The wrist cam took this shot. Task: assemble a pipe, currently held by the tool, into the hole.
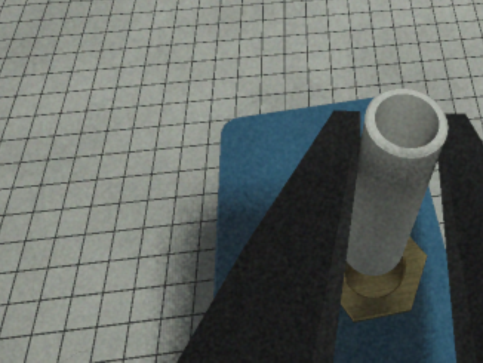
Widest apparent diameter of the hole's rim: 62 px
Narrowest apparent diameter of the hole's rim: 60 px
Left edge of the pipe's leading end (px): [341, 243]
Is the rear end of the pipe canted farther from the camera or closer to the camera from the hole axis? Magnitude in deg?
1° closer
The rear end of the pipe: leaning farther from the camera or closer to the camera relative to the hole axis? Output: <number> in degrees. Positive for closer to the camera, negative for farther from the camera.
1
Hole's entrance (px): [374, 264]
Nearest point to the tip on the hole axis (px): [372, 223]
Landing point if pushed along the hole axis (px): [374, 283]
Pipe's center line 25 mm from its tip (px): [385, 198]
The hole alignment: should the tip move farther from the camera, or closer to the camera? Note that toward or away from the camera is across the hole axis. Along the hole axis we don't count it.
Farther
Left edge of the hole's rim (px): [344, 266]
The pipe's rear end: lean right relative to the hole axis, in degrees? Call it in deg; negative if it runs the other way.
8
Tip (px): [372, 243]
